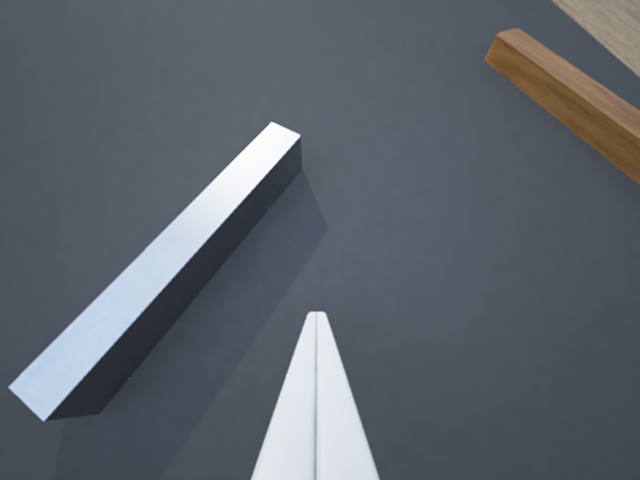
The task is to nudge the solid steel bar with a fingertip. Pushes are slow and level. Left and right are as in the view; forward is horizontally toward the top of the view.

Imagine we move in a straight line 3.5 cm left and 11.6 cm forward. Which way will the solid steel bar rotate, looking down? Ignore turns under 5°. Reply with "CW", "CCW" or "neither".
CCW

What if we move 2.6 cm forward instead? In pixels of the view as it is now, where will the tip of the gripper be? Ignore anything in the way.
(318, 261)

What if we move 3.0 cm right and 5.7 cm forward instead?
(376, 205)

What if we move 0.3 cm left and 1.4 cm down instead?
(311, 324)
